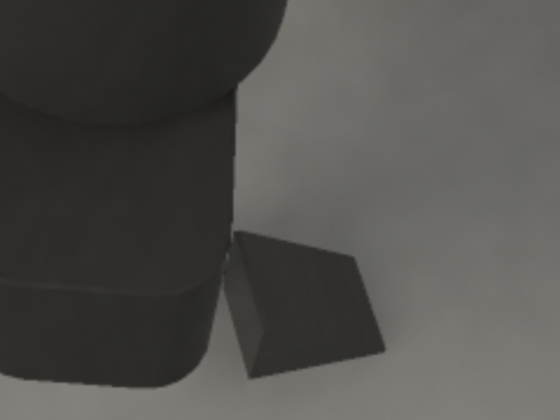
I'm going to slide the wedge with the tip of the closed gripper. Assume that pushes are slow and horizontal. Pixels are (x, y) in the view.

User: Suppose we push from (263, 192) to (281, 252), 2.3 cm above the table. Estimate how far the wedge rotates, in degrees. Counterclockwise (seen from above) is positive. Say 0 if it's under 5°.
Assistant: 0
